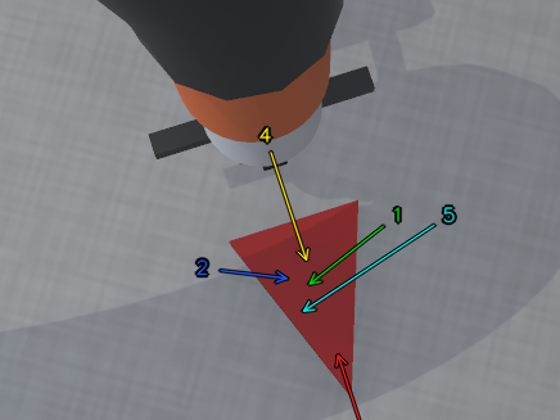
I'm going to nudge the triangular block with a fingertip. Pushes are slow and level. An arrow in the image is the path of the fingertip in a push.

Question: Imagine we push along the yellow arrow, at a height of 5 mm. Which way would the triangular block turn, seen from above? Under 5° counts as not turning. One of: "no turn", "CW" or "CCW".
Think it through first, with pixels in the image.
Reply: The push goes from [270, 152] to [306, 260].
In the image, it goes mostly down.
The center of mass is at [312, 280].
The push's line passes through the center of mass.
Pushing down, through the center of mass, slides it with almost no turn.
Answer: no turn
